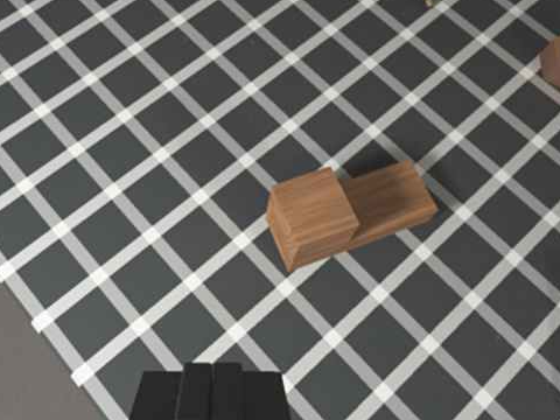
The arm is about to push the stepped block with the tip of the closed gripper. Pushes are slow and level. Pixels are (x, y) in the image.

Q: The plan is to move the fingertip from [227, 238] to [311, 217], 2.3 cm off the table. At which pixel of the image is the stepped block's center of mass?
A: [335, 215]

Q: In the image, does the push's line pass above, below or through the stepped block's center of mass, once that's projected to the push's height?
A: Through it

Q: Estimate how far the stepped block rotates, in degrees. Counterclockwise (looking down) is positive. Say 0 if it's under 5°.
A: 0
